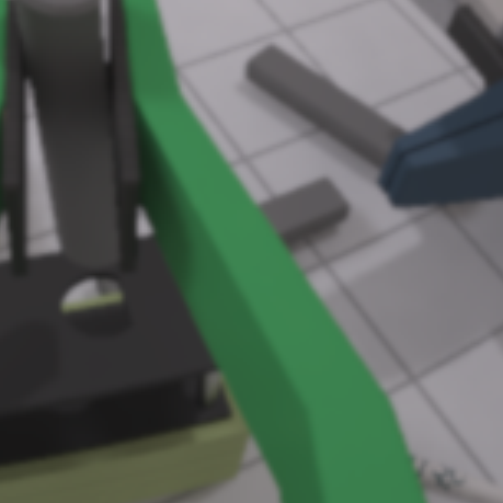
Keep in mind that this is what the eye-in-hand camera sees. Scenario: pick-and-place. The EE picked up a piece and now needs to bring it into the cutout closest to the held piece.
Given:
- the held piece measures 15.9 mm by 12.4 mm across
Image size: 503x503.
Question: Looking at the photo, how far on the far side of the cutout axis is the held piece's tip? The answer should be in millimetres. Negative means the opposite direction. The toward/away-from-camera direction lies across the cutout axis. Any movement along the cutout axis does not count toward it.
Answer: -5

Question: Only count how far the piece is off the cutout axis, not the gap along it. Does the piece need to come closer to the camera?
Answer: No.

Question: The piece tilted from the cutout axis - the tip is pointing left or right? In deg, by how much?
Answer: Right, 4°

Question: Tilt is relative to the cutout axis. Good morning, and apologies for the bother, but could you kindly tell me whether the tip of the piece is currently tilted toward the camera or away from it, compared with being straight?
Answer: Away

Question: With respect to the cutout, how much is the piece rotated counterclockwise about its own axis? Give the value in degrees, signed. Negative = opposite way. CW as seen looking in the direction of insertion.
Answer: -11

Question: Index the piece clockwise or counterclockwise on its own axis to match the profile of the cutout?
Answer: Counterclockwise

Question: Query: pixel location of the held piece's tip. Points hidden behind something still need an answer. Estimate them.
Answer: [96, 234]

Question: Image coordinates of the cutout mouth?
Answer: [101, 304]

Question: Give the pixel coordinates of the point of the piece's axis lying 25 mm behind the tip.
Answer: [89, 173]

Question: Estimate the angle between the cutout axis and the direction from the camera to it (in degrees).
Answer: 33°

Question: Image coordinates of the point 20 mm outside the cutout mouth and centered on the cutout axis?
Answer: [103, 254]

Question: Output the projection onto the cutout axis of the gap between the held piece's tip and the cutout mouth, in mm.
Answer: 34 mm

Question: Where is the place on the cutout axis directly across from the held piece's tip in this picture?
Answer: [105, 216]

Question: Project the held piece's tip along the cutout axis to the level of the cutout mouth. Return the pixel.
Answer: [93, 321]

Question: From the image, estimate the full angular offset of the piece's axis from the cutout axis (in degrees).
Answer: 10°
